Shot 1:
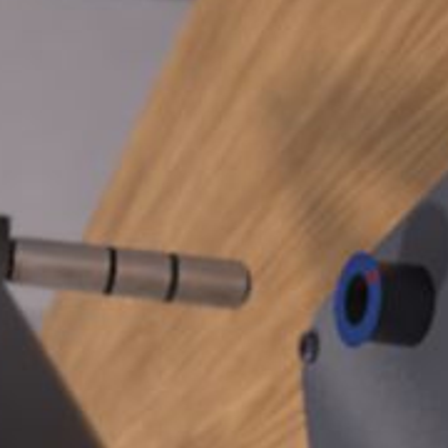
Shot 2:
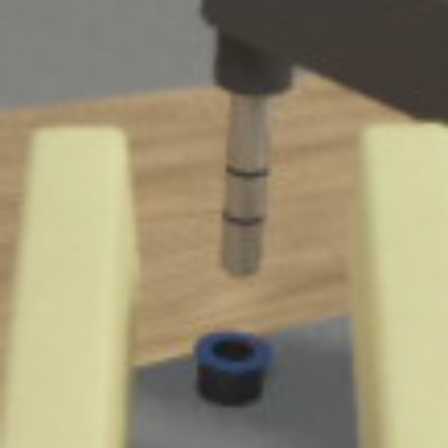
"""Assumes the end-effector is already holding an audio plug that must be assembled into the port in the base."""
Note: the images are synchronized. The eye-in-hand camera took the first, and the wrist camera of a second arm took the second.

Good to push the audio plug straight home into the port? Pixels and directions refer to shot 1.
Yes. It's lined up and straight, so guide it straight in.
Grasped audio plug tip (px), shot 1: (245, 286)
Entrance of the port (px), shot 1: (356, 299)
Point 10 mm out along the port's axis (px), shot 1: (273, 290)
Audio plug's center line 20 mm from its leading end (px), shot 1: (83, 268)
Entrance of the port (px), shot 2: (232, 350)
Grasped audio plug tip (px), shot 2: (239, 271)
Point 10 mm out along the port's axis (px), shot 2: (237, 291)
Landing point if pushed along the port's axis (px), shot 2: (233, 350)
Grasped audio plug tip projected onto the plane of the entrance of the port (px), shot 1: (356, 298)
